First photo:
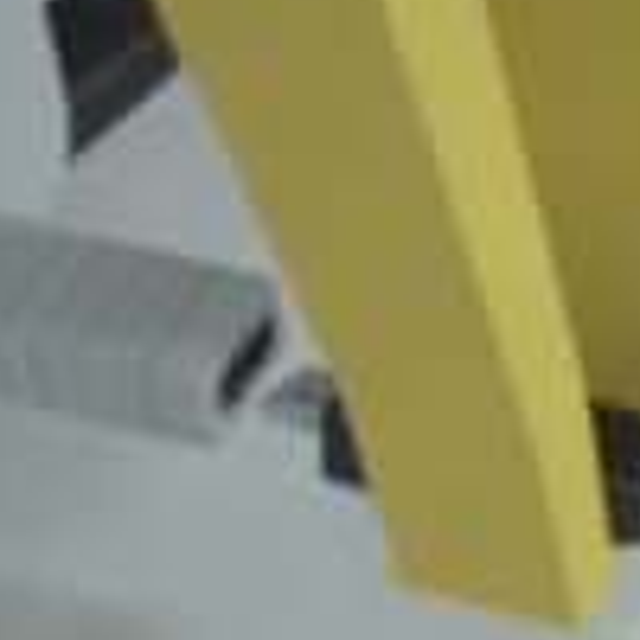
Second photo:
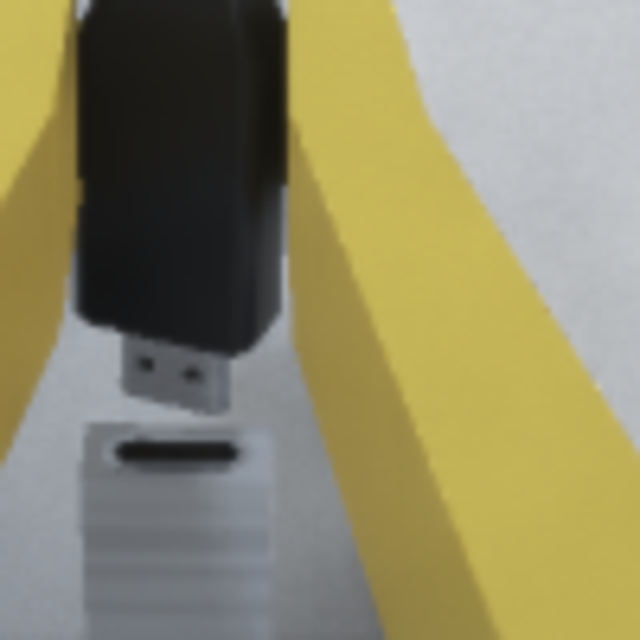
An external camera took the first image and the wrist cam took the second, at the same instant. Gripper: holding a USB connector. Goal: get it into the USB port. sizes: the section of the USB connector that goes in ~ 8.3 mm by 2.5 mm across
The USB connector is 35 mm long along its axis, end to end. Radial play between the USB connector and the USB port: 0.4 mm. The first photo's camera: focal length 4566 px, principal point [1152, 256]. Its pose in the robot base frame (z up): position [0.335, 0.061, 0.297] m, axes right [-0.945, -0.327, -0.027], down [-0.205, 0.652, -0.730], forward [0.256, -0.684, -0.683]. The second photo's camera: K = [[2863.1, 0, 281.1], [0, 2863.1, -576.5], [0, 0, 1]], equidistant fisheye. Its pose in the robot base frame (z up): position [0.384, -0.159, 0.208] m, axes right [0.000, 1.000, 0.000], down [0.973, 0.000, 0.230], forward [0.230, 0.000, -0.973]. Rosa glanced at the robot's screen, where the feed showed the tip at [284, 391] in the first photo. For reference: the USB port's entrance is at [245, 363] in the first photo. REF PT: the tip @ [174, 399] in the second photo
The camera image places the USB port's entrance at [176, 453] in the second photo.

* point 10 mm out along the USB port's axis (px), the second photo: [174, 336]
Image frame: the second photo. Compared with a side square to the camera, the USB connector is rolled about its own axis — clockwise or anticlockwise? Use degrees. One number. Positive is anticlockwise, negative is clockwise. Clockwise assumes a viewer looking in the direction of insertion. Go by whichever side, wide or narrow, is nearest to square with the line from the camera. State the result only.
-21
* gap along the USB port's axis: 3.1 mm
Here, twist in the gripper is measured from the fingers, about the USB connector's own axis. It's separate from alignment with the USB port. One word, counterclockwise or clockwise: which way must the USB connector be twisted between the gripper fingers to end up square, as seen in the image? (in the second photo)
counterclockwise
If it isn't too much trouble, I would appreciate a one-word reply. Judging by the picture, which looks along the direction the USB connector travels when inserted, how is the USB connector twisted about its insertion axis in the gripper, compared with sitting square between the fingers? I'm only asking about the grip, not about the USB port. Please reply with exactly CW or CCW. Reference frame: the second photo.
CW
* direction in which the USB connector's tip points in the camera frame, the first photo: [-0.93, -0.23, 0.28]
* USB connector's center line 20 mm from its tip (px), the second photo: [181, 156]
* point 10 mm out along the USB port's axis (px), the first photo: [354, 389]
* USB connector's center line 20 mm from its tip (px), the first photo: [499, 450]
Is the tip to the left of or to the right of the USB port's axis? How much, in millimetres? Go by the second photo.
left, 0.1 mm
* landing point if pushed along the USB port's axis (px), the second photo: [175, 434]
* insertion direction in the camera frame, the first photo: [-0.94, -0.21, 0.26]
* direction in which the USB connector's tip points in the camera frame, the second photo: [-0.04, 0.97, 0.23]
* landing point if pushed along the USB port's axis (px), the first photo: [250, 383]
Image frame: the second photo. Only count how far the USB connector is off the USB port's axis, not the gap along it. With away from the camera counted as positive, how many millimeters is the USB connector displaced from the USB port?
2.5 mm
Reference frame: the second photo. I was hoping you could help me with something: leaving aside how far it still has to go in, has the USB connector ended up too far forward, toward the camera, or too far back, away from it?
back
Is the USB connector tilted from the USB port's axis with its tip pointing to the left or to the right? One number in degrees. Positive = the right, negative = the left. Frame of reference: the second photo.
-2
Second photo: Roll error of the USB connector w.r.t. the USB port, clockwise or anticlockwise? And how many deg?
clockwise, 20°
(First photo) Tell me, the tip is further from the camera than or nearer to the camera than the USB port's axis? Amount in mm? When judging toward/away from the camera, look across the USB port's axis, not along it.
further, 2.0 mm
